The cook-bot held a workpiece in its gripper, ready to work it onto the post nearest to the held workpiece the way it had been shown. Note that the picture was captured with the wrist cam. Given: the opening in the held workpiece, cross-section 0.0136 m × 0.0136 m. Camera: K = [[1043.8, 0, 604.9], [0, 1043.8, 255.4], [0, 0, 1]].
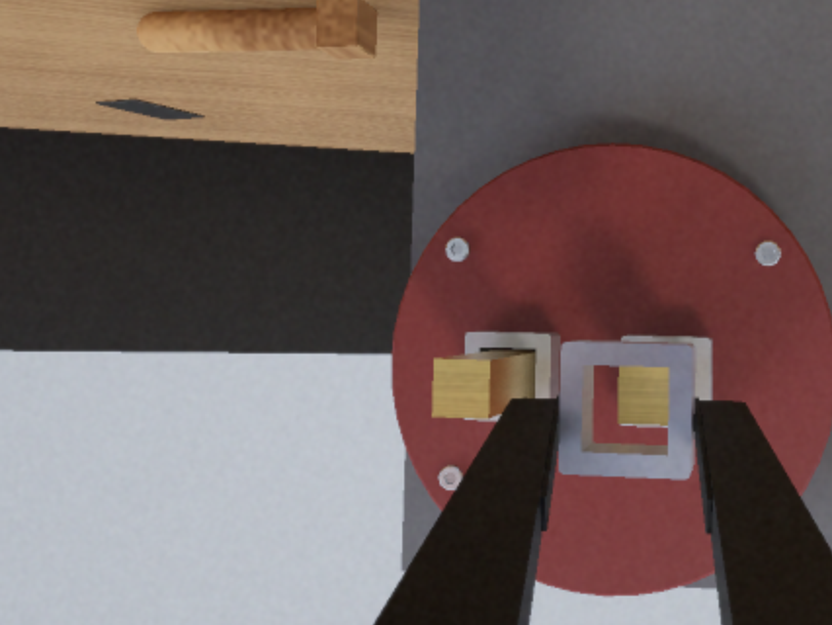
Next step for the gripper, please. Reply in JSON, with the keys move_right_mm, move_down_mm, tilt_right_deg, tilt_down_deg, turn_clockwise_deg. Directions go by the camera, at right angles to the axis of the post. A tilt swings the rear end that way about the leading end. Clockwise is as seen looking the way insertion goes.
{"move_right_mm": -0.2, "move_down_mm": 0.6, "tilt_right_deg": 0, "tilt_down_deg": 0, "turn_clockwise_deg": 0}

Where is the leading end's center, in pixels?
[633, 403]

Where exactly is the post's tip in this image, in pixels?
[647, 394]

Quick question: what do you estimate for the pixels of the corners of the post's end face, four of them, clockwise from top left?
[618, 363], [678, 365], [677, 425], [617, 423]

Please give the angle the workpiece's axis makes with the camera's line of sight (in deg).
8°

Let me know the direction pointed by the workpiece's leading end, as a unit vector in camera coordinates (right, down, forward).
[0.13, 0.06, 0.99]

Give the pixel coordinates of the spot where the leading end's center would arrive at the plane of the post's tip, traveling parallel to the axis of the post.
[648, 391]
